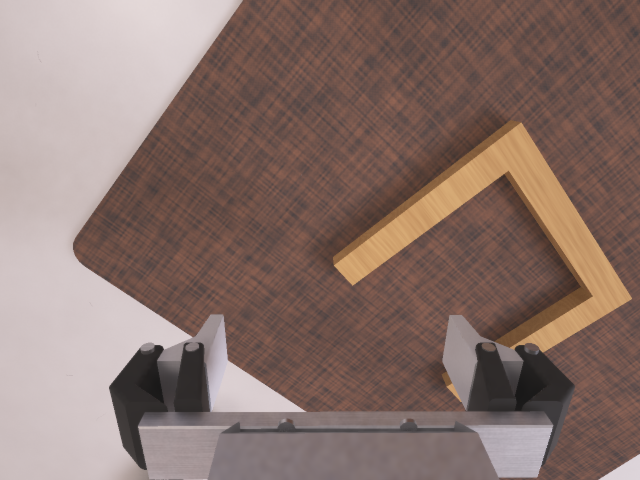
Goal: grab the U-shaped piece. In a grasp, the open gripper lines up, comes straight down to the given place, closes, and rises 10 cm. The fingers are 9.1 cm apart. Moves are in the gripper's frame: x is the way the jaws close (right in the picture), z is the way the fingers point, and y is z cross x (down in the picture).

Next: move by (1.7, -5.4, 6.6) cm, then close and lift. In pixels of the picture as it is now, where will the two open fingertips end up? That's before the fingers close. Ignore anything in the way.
(276, 174) and (452, 175)

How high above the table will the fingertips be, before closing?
0.8 cm

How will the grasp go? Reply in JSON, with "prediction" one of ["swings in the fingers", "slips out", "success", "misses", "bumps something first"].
{"prediction": "bumps something first"}

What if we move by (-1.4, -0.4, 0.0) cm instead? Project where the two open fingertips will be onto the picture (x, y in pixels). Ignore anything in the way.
(189, 330) and (412, 330)

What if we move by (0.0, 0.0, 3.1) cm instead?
(238, 299) and (426, 300)

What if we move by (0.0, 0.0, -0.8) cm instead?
(221, 350) and (451, 350)

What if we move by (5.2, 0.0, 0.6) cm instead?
(351, 330) and (561, 330)

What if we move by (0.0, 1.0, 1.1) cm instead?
(232, 342) and (435, 342)
